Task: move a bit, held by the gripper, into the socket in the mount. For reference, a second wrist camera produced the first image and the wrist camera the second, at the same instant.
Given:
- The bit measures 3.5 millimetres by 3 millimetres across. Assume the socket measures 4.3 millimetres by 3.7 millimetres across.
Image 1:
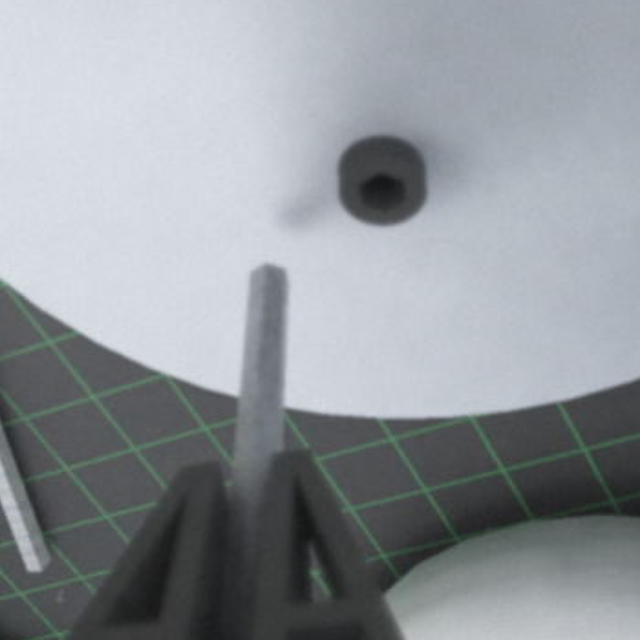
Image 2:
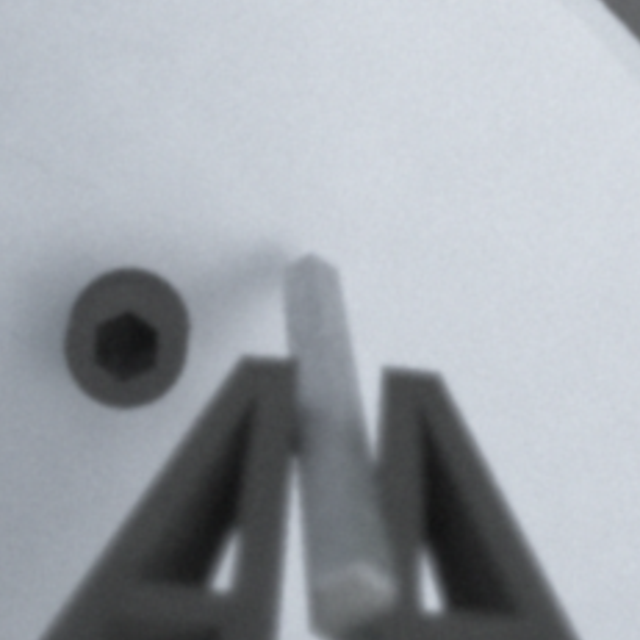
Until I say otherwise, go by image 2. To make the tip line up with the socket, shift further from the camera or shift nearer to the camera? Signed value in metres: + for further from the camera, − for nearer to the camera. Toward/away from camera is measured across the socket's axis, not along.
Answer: +0.005

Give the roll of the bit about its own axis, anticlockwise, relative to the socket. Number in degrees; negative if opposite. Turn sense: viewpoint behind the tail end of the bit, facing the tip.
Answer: +2

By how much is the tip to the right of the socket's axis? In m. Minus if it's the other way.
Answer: +0.011

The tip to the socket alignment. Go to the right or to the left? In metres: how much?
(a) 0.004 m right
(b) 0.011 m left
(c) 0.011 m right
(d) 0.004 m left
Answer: b

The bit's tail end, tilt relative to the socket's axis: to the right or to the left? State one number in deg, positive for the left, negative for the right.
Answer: 0

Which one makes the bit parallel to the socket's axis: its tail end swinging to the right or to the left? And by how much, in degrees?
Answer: 0°

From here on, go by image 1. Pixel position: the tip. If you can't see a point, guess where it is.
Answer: (269, 276)

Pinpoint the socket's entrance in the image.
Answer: (382, 192)

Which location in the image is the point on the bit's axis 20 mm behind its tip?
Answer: (256, 480)

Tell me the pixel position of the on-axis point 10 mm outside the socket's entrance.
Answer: (387, 279)

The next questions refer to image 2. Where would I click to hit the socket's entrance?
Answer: (126, 346)

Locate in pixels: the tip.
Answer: (310, 282)

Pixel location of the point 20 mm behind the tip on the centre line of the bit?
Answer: (328, 417)

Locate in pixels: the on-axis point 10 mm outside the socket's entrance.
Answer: (114, 411)

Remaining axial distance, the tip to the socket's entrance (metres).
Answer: 0.003 m

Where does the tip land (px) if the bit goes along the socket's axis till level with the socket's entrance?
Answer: (308, 267)

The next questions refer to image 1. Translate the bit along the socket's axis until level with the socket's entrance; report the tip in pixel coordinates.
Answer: (271, 253)
